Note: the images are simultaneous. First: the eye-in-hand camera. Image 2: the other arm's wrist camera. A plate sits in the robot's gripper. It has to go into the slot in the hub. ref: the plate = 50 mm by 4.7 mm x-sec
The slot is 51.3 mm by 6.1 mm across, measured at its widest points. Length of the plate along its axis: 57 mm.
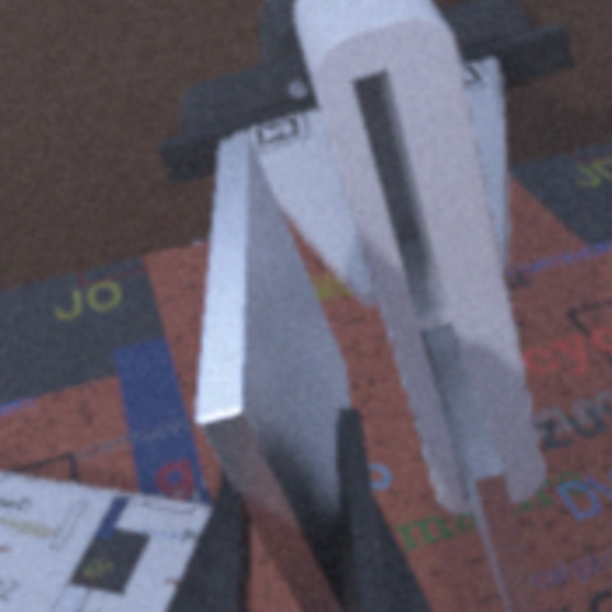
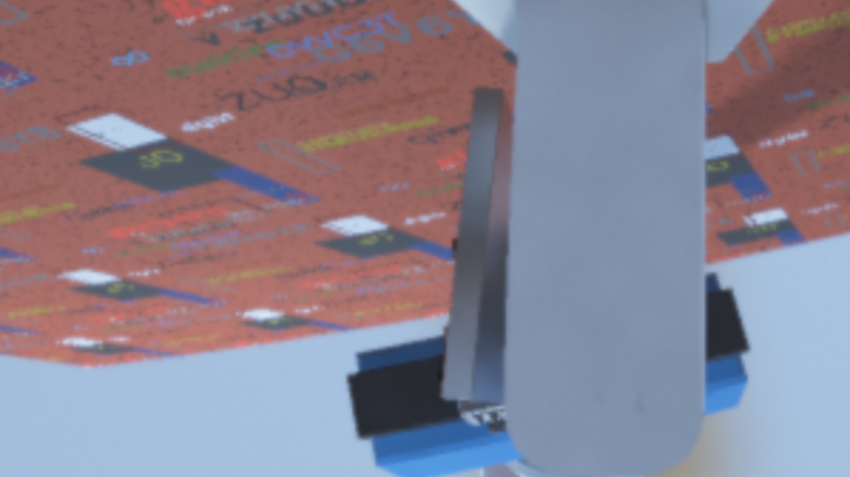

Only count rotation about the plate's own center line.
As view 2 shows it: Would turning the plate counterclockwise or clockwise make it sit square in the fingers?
counterclockwise

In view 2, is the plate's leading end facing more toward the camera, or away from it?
toward
